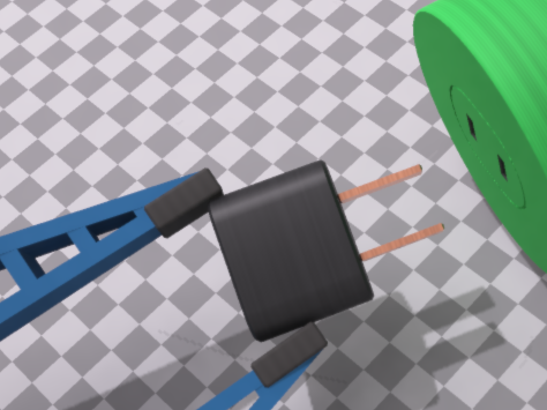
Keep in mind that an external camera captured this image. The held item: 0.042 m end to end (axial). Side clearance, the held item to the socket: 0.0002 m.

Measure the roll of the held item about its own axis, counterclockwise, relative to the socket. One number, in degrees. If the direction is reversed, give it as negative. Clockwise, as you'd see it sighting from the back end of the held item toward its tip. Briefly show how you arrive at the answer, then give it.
Across its tip, its midline runs from (420, 165) to (444, 230)
Matched to the socket, that would run from (421, 171) to (443, 224)
So it's rolled about 29° clockwise
Answer: -29

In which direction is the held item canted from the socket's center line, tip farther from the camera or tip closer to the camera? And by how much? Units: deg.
Closer, 5°

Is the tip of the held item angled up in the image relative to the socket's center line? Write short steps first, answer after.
Tip at (432, 197)
30 mm back along its center line: (292, 250)
If it were straight, that would be at (301, 271)
The difference has a component of 23.1 px up in the image
At about 5.01 px/mm, that's 23.1 / 5.01 = 4.6 mm
Its back end leans asin(4.6 / 30) = 9° that way, so its tip points down in the image
Answer: No

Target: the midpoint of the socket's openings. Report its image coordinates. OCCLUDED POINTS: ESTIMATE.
(486, 147)

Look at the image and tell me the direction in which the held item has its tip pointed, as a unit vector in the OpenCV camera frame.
[0.93, -0.34, 0.13]

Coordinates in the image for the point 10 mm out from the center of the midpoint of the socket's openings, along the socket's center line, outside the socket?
(445, 170)

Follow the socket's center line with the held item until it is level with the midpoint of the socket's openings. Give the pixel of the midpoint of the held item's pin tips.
(496, 161)

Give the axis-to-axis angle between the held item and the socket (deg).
10°
